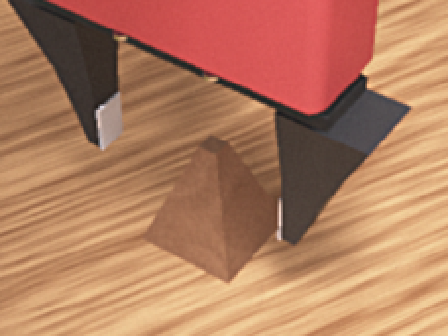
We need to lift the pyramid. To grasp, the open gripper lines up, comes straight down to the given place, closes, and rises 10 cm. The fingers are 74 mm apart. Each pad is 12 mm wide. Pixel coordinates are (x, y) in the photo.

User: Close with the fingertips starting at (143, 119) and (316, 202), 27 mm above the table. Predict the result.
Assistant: It's held firmly, and lifts cleanly.
